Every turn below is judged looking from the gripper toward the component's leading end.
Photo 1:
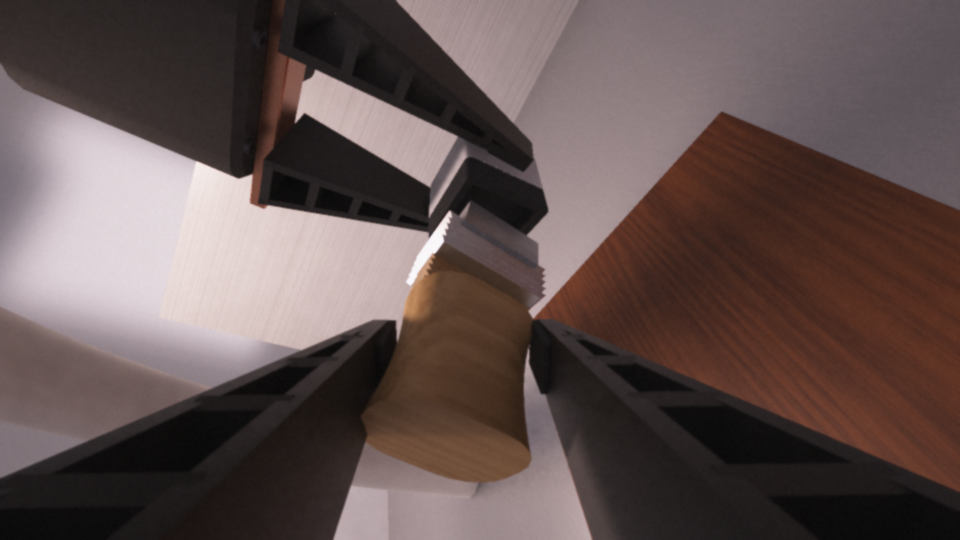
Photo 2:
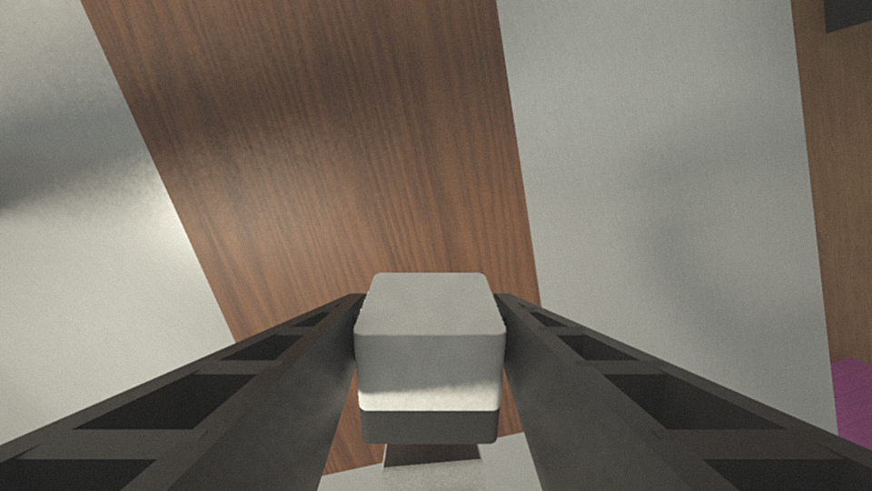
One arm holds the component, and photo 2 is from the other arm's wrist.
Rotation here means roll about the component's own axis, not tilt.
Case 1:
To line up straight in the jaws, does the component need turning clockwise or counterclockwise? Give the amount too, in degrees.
counterclockwise, 31.1 degrees

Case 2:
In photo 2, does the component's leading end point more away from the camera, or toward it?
toward

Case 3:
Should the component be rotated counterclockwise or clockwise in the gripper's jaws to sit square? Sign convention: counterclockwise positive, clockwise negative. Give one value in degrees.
31.1
